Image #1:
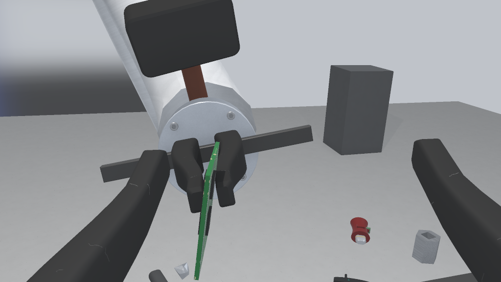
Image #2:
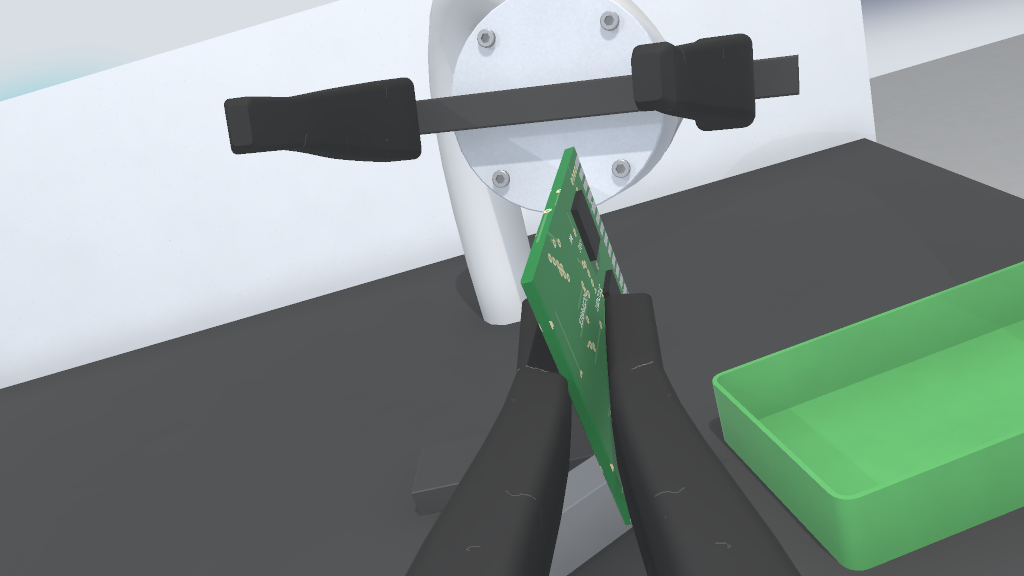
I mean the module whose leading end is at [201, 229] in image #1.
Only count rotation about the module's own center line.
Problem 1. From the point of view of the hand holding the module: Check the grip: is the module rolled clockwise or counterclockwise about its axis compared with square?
counterclockwise
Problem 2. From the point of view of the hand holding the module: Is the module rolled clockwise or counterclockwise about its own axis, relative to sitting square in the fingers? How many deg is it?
counterclockwise, 17°
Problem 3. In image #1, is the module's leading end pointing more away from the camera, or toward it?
toward
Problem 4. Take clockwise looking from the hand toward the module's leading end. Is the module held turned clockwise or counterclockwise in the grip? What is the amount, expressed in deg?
counterclockwise, 17°
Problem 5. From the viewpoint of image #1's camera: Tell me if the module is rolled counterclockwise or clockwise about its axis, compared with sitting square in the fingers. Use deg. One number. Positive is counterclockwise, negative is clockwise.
-17
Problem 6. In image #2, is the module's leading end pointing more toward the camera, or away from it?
away
